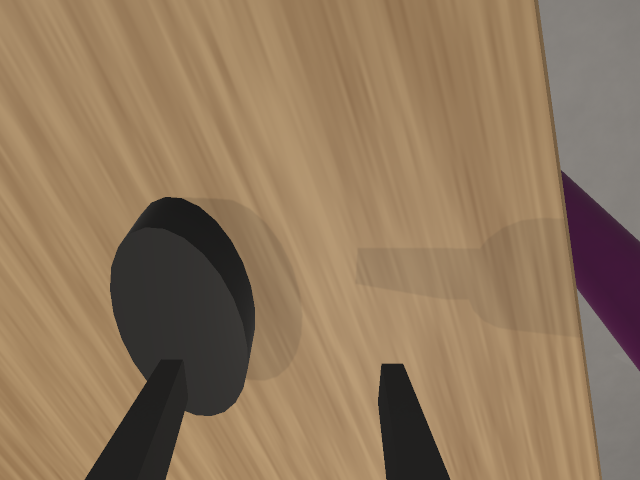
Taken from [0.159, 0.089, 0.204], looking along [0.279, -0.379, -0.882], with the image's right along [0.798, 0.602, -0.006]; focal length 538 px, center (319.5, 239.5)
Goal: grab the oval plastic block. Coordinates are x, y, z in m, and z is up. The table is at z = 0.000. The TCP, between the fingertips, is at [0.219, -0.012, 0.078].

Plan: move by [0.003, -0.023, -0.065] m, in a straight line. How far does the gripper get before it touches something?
About 0.054 m

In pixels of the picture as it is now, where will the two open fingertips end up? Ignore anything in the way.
[199, 310] and [337, 313]
